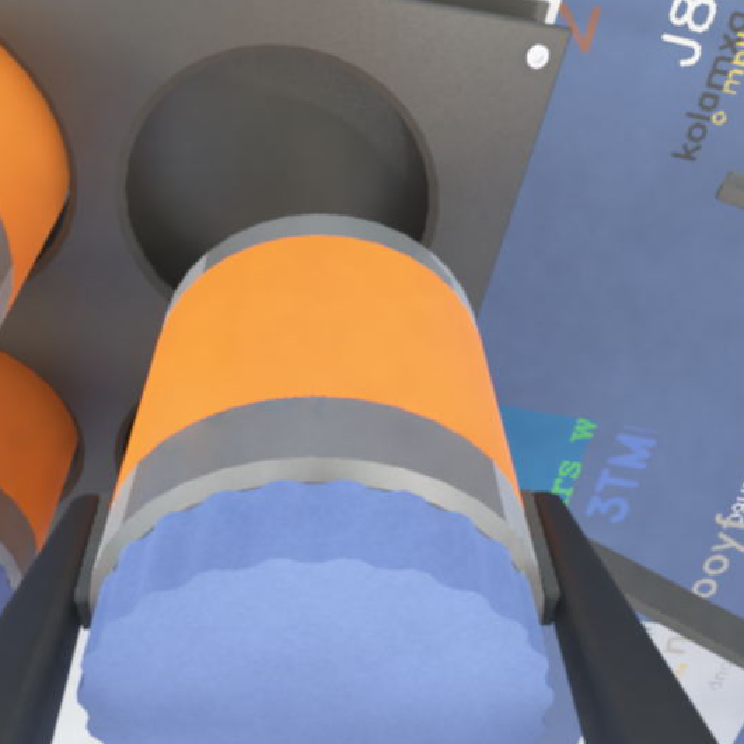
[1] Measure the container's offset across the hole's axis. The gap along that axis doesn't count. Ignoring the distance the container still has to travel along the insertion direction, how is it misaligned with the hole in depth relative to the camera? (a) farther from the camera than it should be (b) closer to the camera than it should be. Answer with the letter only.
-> a

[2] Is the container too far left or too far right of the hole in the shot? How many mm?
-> Right, 9.9 mm

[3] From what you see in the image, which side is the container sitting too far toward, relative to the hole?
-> The right

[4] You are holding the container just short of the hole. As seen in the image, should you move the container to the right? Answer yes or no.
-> No
